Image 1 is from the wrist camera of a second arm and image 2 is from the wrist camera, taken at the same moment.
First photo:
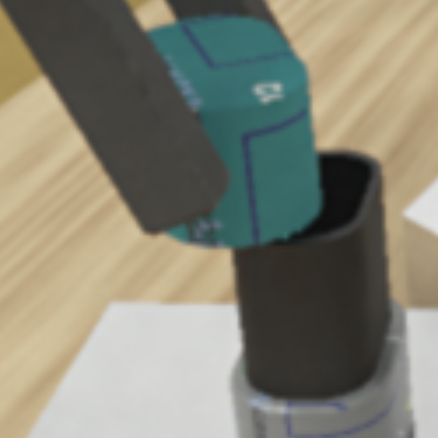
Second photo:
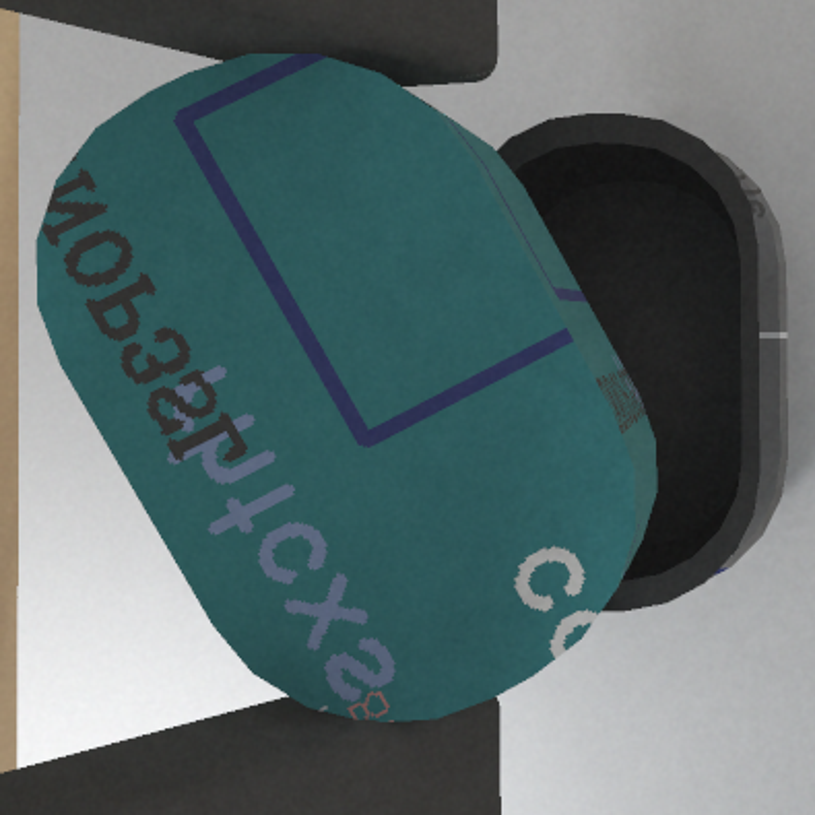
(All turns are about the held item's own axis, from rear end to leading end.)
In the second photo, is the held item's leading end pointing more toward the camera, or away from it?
away
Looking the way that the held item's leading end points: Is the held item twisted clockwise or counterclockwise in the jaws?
counterclockwise
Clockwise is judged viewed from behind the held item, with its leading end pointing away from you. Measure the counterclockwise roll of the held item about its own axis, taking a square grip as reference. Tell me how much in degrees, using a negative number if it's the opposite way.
28
